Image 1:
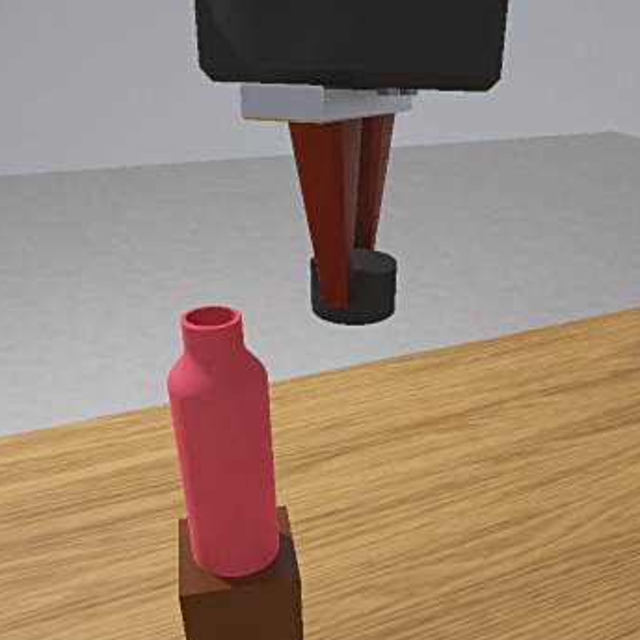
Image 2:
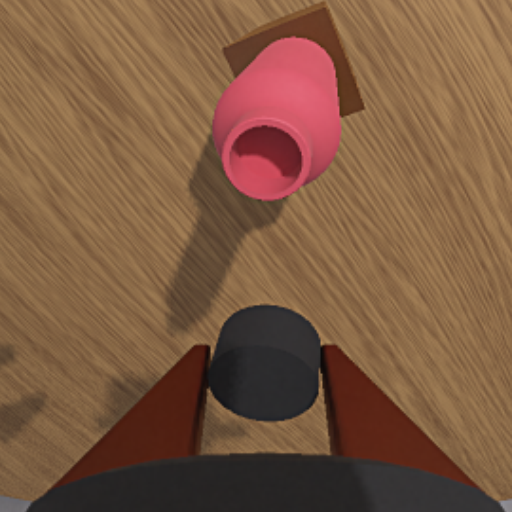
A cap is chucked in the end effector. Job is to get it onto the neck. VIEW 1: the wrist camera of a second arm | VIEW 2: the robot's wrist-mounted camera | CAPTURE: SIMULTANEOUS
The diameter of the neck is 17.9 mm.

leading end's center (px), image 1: (353,308)
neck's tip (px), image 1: (211,316)
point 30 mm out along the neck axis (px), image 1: (199,213)
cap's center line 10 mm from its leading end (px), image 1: (353,274)
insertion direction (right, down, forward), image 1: [-0.03, 0.83, 0.55]
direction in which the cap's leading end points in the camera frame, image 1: [-0.03, 0.83, 0.55]
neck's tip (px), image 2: (265,160)
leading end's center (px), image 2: (269,344)
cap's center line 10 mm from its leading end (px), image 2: (264,374)
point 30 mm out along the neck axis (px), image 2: (240,234)
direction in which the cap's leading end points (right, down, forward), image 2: [0.12, -0.51, 0.85]
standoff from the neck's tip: 6.1 mm
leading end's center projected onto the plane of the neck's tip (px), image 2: (272,327)
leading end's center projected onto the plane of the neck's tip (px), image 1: (353,328)
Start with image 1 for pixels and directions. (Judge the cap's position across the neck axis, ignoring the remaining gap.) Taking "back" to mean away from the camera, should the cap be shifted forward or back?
back
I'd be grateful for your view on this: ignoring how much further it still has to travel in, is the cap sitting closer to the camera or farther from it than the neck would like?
closer
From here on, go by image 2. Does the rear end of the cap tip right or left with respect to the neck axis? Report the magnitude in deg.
0.0°
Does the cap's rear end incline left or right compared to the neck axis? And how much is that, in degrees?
0.0°
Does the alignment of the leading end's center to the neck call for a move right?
no
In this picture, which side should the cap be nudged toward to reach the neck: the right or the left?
It should be nudged toward the left.
